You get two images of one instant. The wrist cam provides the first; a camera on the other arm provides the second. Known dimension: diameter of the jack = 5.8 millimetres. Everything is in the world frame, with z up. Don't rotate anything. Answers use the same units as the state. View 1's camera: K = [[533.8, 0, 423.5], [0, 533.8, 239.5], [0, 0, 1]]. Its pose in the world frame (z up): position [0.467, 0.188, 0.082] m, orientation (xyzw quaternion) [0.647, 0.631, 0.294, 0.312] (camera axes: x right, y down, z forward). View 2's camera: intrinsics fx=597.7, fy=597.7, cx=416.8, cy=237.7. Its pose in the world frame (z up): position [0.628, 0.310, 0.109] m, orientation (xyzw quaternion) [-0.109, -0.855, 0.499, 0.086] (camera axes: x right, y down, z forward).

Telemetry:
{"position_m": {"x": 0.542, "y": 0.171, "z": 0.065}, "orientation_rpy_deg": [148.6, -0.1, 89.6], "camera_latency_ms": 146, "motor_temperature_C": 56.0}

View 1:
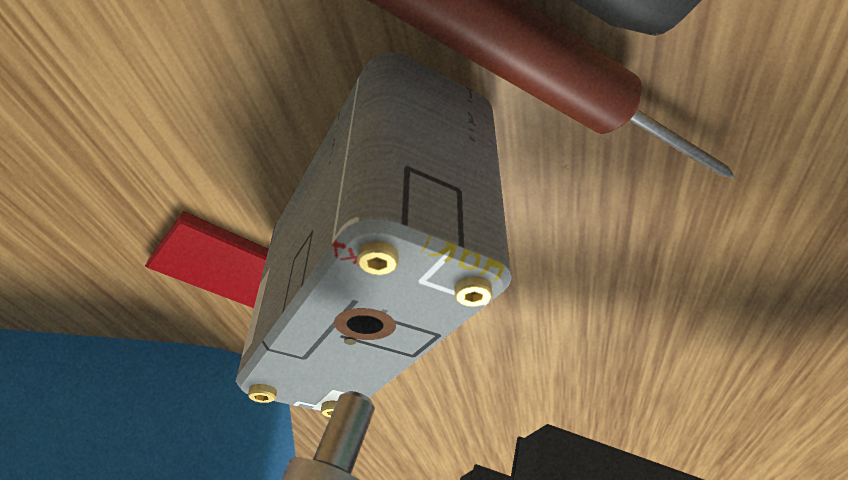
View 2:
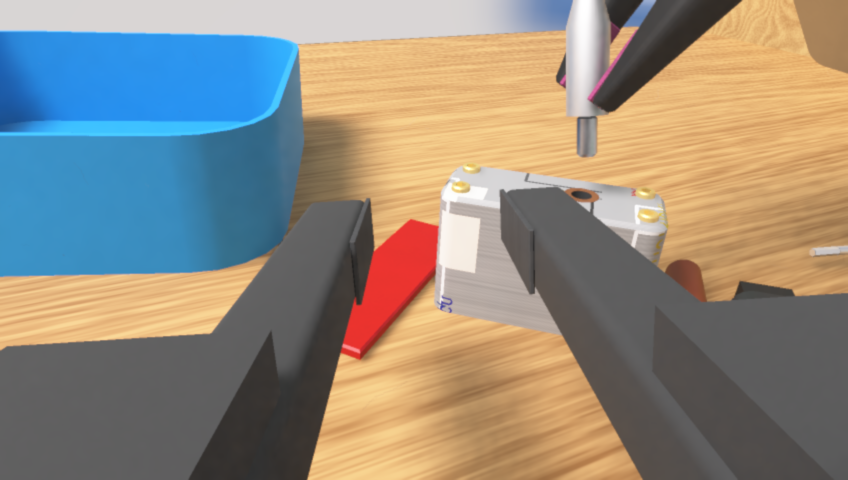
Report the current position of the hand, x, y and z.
{"x": 0.542, "y": 0.171, "z": 0.065}
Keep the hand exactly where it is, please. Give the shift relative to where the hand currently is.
{"x": 0.000, "y": 0.000, "z": 0.000}
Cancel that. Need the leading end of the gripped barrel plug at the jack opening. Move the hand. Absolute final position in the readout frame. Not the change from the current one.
{"x": 0.541, "y": 0.171, "z": 0.053}
